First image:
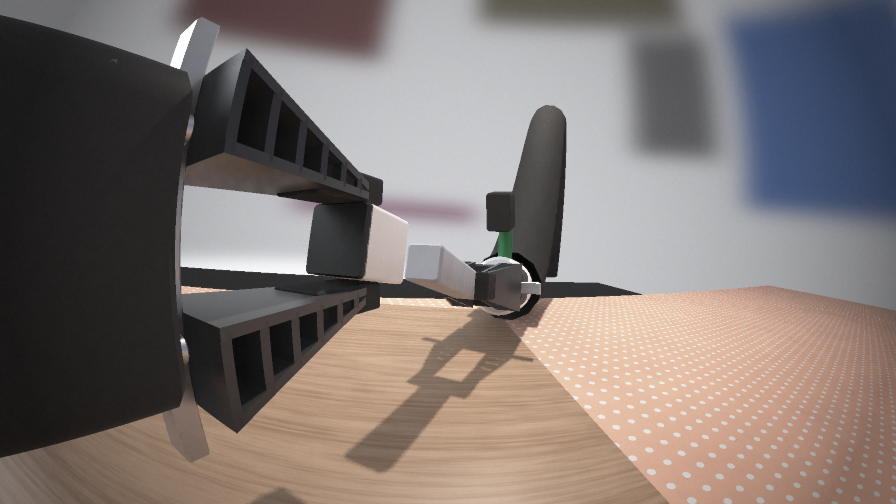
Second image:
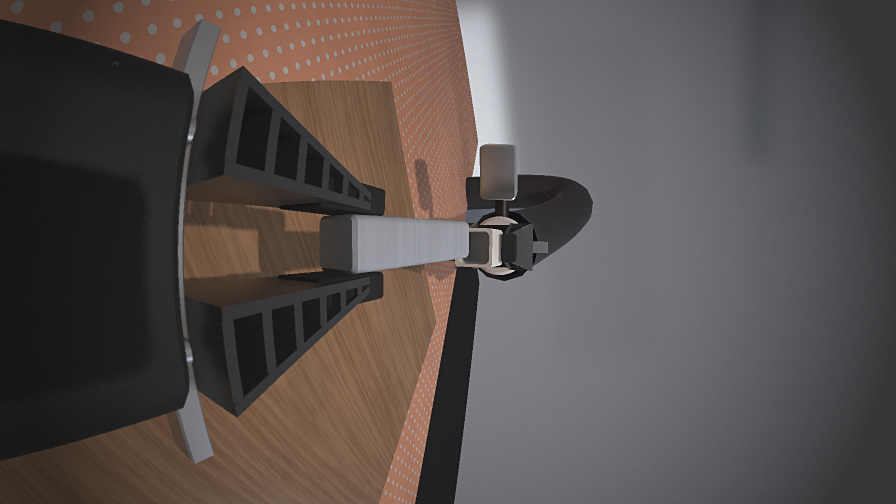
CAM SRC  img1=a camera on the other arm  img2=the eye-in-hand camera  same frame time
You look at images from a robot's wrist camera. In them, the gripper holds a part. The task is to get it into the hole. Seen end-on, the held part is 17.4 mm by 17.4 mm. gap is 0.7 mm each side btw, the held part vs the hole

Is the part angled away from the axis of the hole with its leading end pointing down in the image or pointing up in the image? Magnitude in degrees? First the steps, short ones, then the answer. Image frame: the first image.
Leading end at (422, 261)
50 mm back along its center line: (455, 279)
If it were straight, that would be at (458, 272)
The difference has a component of 8.2 px down in the image
At about 1.72 px/mm, that's 8.2 / 1.72 = 4.8 mm
Its back end leans asin(4.8 / 50) = 6° that way, so its leading end points up in the image
Answer: 6° up
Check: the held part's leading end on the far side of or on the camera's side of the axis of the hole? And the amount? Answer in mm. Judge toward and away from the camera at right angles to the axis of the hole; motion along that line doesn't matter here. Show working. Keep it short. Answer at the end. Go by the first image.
The first image: leading end at (422, 261), hole at (378, 251)
The second image: leading end at (453, 239), hole at (473, 247)
Let g be the gap along the axis, d the offset away from the first image's camera, and s the offset downward in the first image
s ≈ -0.9 mm
In the first image it looks 20.0 mm out along the axis: 0.55 g - 0.84 d - 0.01 s = 20.0
In the second image it looks -4.3 mm across the axis (down is positive): 0.99 d + 0.15 s = -4.3
Solving: g = 29.9 mm, d = -4.2 mm
Answer: 4.2 mm to the camera's side
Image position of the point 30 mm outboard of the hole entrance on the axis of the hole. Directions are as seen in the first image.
(414, 261)
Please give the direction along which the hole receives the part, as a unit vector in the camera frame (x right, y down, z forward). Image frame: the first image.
[-0.32, -0.15, -0.93]
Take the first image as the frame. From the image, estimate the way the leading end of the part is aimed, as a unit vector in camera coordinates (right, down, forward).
[-0.29, -0.24, -0.93]
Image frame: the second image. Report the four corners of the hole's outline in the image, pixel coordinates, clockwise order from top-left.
(458, 231), (489, 231), (488, 264), (457, 263)
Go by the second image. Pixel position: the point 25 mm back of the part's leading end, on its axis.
(426, 240)
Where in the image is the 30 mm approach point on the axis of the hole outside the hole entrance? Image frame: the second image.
(453, 248)
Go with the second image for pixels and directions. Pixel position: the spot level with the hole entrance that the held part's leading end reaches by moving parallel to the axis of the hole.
(473, 240)
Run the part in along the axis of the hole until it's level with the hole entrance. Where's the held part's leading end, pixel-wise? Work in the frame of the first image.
(388, 251)
